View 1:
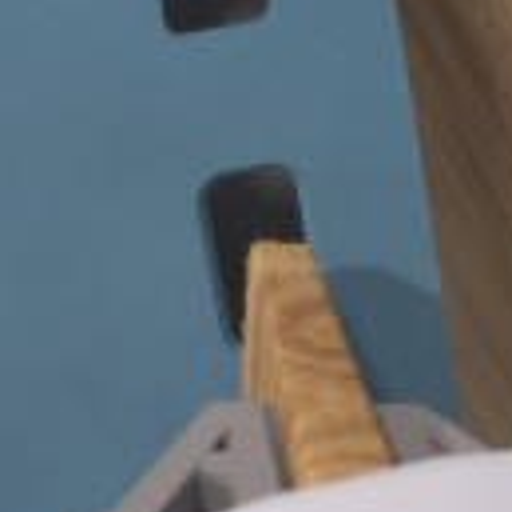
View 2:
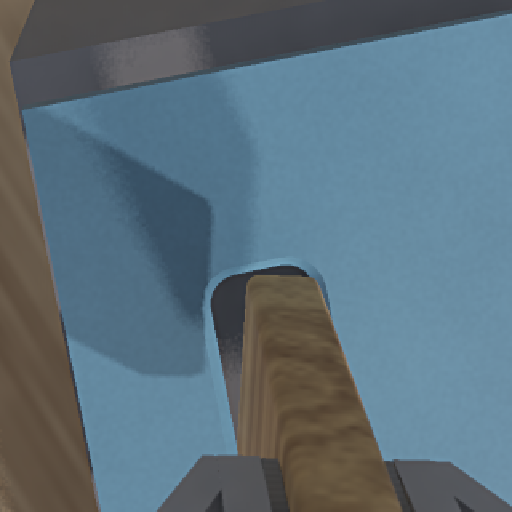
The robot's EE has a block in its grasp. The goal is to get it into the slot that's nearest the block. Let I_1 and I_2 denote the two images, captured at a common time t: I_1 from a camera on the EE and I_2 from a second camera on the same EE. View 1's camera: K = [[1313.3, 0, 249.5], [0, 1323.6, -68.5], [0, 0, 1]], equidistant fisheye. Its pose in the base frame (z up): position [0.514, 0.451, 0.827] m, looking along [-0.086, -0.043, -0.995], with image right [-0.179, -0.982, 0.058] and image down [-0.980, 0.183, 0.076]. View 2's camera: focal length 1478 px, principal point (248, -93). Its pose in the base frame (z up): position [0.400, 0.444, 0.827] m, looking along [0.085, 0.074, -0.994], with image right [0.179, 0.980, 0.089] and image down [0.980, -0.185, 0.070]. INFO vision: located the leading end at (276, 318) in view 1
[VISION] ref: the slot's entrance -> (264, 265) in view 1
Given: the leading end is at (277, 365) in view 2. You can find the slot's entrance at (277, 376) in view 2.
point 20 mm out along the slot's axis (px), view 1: (277, 327)
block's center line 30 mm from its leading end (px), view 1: (305, 431)
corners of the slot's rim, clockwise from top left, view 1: (201, 185), (294, 167), (325, 341), (236, 359)
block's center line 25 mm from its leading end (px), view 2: (305, 481)
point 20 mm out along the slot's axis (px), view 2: (301, 461)
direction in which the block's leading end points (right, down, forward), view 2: [-0.07, -0.07, 0.99]
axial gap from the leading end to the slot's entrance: 7.2 mm
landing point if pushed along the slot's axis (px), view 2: (269, 339)
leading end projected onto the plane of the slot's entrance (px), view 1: (271, 296)
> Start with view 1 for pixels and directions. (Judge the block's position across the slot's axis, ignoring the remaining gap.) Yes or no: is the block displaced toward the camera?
No
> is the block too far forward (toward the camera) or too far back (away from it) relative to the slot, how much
too far back, 4.1 mm
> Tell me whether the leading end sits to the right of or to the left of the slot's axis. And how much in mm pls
0.0 mm
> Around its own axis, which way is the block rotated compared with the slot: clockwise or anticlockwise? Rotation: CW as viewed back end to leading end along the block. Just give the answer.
clockwise
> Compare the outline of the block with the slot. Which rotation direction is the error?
Clockwise
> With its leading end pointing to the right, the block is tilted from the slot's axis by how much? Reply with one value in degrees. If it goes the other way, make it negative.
-0.9
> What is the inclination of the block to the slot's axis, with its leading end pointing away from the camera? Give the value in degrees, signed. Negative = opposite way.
0.0
